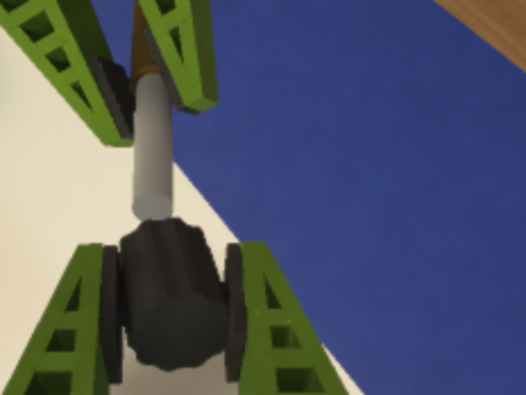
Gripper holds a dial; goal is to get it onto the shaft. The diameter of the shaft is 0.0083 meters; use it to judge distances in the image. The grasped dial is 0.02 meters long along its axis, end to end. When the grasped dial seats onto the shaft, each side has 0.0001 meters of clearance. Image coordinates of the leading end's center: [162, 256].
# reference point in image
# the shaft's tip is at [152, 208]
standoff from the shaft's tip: 13.0 mm
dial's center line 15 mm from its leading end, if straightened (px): [162, 320]
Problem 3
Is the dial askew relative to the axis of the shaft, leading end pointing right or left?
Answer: left
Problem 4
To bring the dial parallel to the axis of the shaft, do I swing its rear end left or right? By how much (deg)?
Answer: 8.6° left
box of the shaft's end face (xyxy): [131, 192, 173, 223]
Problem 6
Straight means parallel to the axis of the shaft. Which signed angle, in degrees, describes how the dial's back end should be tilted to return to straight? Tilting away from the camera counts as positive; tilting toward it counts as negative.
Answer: +7.1°
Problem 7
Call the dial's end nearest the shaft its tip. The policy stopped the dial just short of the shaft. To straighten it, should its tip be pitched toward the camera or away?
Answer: Its tip should be pitched toward the camera.
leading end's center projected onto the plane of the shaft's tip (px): [162, 208]
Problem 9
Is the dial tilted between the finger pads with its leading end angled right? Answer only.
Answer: no
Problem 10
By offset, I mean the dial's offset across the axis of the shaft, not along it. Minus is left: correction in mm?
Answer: -1.8 mm
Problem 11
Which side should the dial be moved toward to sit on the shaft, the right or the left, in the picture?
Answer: left
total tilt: 11.2°
